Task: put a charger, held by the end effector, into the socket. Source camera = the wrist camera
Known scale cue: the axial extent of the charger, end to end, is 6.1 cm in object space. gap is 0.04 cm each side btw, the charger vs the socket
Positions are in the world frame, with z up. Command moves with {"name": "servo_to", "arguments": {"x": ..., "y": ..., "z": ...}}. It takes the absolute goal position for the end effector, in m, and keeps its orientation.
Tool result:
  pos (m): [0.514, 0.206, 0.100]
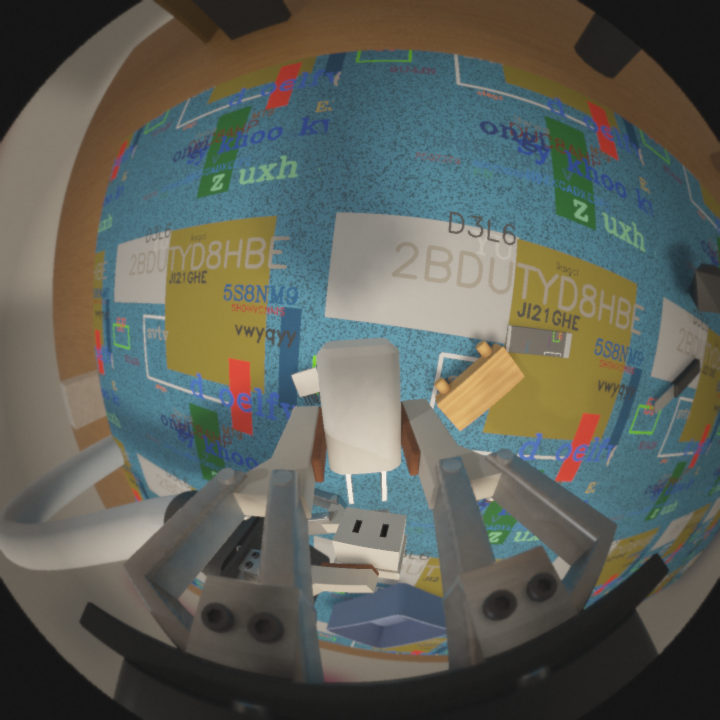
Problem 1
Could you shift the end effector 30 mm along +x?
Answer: {"name": "servo_to", "arguments": {"x": 0.544, "y": 0.206, "z": 0.100}}
